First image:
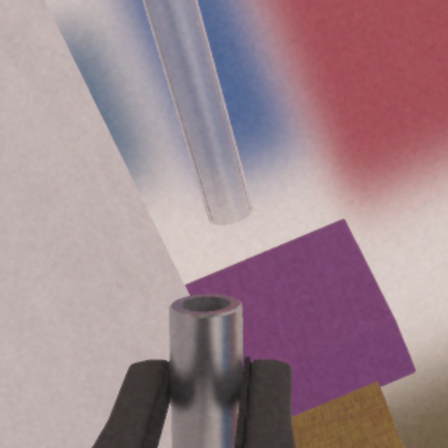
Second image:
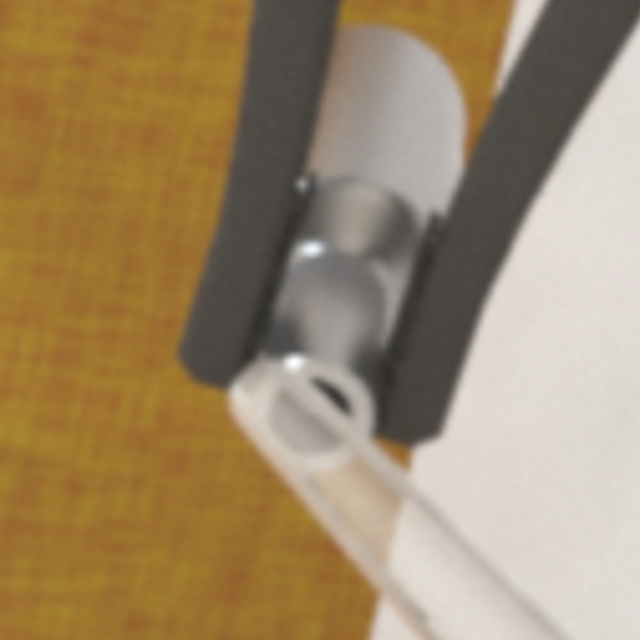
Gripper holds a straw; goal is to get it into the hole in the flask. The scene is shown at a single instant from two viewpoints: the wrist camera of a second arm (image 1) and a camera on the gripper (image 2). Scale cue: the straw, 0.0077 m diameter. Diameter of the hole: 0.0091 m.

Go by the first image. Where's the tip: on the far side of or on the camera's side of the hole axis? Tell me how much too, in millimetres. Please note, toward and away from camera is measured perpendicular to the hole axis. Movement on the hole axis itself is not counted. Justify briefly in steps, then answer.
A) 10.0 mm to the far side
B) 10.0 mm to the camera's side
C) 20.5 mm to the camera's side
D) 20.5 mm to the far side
The first image: tip at (230, 213), hole at (205, 303)
The second image: tip at (269, 398), hole at (310, 416)
Let g be the gap along the axis, d the offset away from the first image's camera, and s the offset to the right in the first image
s ≈ 4.5 mm
In the first image it looks 14.7 mm out along the axis: 0.96 g + 0.3 d - 0.01 s = 14.7
In the second image it looks -1.0 mm out along the axis: 0.44 g + 0.9 d - 0.03 s = -1.0
Solving: g = 18.5 mm, d = -10.0 mm
=> B
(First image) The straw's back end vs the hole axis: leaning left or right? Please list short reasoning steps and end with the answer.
Tip at (230, 213)
30 mm back along its center line: (181, 40)
If it were straight, that would be at (228, 31)
The difference has a component of 46.6 px left
At about 6.43 px/mm, that's 46.6 / 6.43 = 7.2 mm
Its back end leans asin(7.2 / 30) = 14° that way, so its tip points right
=> Left
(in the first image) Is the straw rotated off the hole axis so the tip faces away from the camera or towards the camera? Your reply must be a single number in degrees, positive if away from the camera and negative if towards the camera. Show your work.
If it were straight, the straw would be seen about 80° from end-on
It's seen about 64° from end-on
Its back end leans 80 - 64 = 16° towards the camera, so its tip points away from the camera
=> 16
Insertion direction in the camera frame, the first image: [0.00, 0.99, 0.10]
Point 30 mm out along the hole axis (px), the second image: (285, 557)
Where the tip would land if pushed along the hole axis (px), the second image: (286, 323)
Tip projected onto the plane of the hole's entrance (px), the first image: (231, 320)
